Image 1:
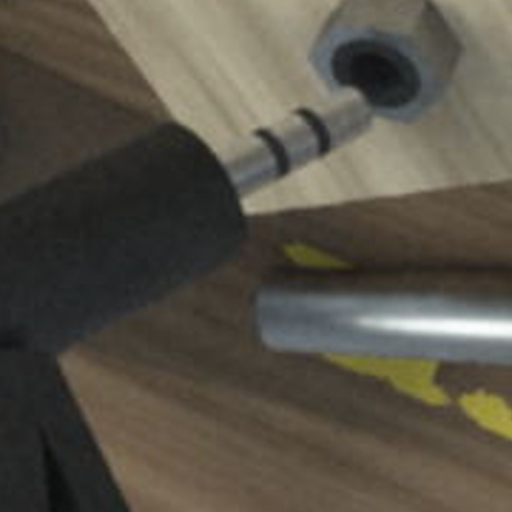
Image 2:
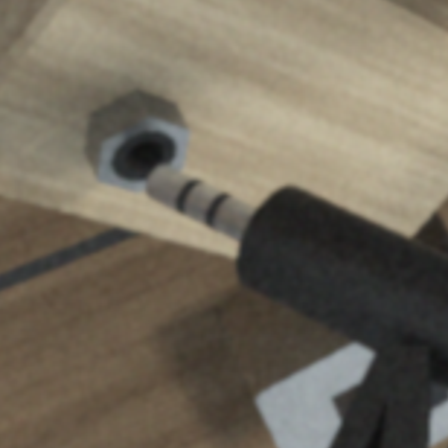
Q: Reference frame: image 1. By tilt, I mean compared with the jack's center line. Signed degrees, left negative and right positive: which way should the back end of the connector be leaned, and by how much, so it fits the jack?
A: +30°

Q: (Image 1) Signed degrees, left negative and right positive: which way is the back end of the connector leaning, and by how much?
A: -30°

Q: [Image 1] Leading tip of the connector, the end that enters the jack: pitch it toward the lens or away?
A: Away
